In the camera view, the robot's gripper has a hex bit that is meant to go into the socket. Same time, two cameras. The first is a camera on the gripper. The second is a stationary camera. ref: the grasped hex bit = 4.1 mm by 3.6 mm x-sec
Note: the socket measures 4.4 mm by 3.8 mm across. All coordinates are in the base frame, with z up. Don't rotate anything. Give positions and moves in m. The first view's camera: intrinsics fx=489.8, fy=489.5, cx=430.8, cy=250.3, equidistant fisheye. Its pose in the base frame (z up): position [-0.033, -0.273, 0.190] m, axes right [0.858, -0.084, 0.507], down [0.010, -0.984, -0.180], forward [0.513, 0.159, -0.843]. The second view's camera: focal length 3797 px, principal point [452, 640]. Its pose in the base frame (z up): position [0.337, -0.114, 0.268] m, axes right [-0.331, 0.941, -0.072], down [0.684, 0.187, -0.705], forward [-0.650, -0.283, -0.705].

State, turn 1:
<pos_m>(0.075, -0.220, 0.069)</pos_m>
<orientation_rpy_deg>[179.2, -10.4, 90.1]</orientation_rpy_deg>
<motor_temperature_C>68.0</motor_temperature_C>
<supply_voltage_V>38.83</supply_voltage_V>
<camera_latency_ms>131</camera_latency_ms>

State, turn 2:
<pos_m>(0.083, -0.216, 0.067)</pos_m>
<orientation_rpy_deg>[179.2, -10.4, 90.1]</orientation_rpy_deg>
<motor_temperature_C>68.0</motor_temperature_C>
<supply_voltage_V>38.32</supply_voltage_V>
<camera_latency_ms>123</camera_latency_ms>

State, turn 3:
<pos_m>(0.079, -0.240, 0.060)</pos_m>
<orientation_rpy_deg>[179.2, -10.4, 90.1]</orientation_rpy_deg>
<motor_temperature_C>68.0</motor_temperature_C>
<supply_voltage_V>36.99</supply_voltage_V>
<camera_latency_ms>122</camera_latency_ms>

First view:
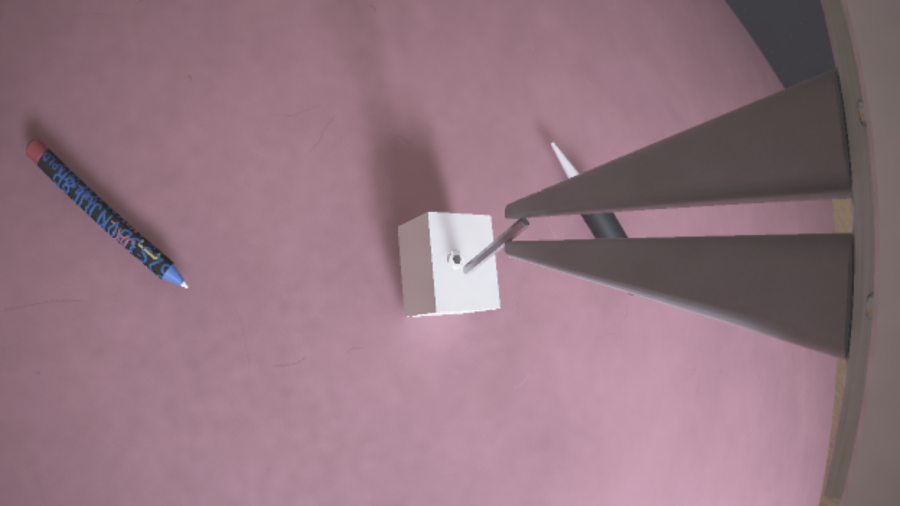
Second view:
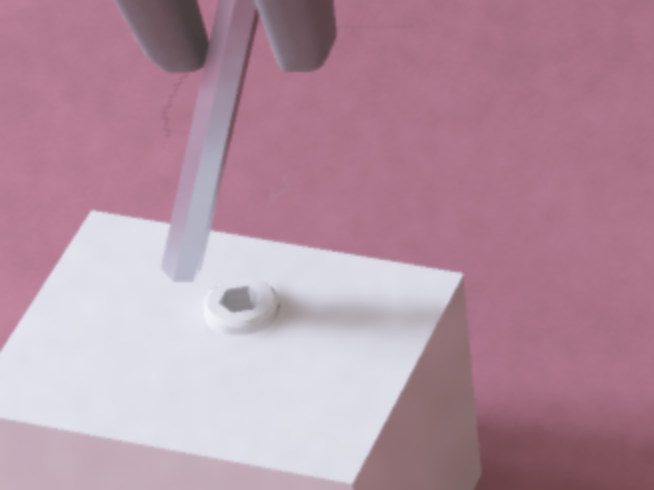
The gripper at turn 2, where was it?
(0.083, -0.216, 0.067)
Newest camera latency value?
122 ms
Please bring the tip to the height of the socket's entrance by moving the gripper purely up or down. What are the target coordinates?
(0.079, -0.240, 0.056)
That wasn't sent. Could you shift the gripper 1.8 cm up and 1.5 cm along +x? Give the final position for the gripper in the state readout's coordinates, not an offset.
(0.094, -0.240, 0.078)
